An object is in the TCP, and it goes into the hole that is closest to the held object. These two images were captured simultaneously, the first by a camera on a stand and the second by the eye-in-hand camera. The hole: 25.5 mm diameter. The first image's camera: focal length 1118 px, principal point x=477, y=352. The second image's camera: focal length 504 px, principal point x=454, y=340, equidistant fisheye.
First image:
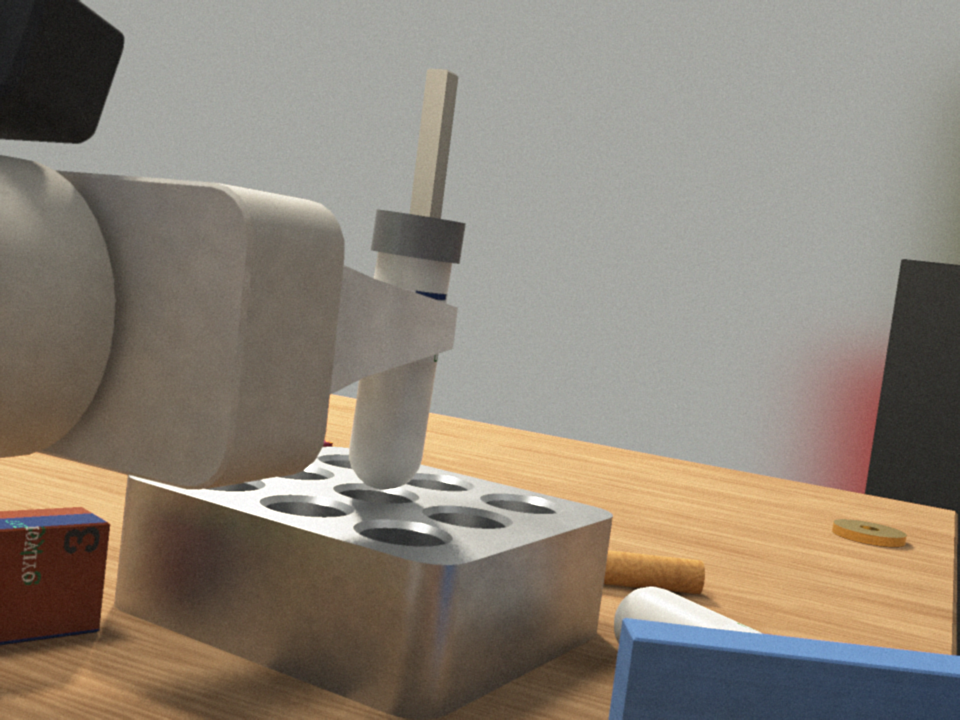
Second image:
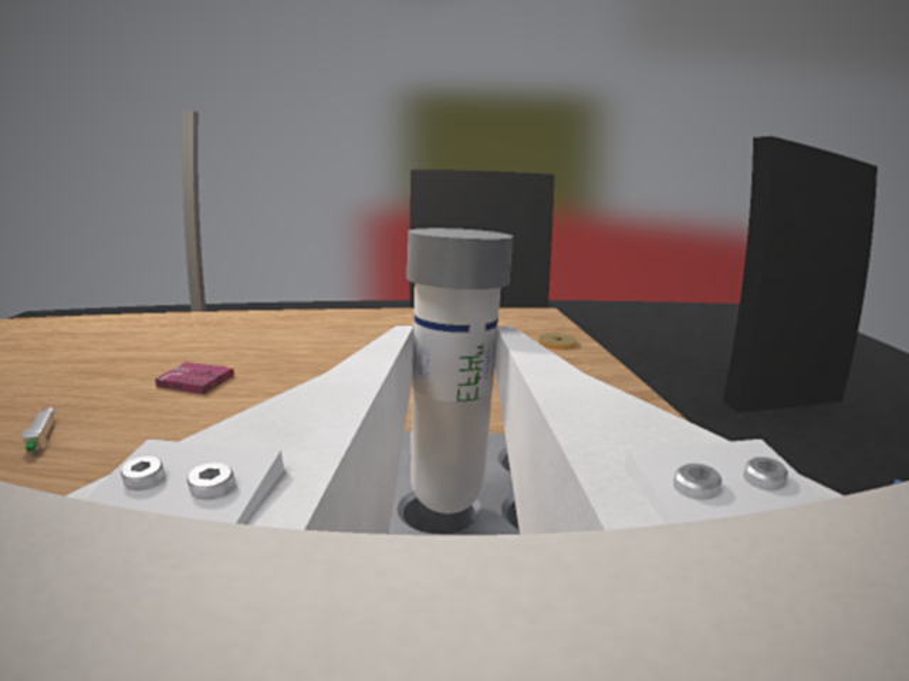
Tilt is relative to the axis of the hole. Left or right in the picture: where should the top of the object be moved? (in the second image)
Left
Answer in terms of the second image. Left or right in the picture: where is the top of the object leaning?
Right
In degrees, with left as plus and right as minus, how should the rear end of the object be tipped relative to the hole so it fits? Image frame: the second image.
+1.8°
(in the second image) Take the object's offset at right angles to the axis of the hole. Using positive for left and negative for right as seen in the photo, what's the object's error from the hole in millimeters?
-2.5 mm
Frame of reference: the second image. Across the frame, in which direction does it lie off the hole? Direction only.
right
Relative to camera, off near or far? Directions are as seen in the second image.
Near
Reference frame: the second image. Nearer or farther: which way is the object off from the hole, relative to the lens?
Nearer
